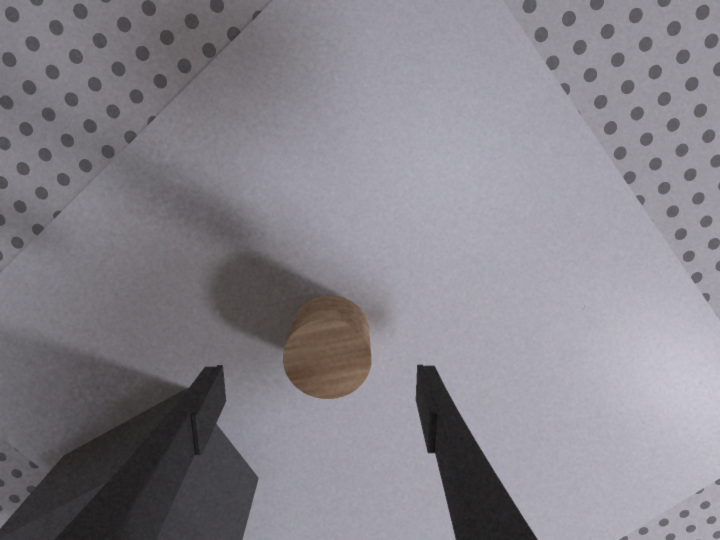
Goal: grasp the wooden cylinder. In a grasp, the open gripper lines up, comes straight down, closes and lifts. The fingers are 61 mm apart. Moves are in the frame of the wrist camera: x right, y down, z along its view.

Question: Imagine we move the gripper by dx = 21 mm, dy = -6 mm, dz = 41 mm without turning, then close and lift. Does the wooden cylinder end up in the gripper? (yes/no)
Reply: no

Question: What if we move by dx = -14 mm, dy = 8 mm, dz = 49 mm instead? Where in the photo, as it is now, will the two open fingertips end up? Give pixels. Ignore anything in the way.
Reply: [224, 374] and [369, 374]

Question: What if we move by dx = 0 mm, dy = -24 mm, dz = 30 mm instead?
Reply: [247, 300] and [407, 300]

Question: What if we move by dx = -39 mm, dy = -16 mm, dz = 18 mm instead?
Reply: [128, 327] and [300, 327]

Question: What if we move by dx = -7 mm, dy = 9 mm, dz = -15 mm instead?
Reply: [187, 426] and [399, 425]

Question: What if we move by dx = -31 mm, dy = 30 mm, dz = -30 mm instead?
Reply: [69, 526] and [308, 524]

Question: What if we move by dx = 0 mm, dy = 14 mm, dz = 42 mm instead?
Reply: [254, 392] and [404, 391]

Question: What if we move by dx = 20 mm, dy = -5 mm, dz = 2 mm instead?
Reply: [289, 364] and [476, 364]
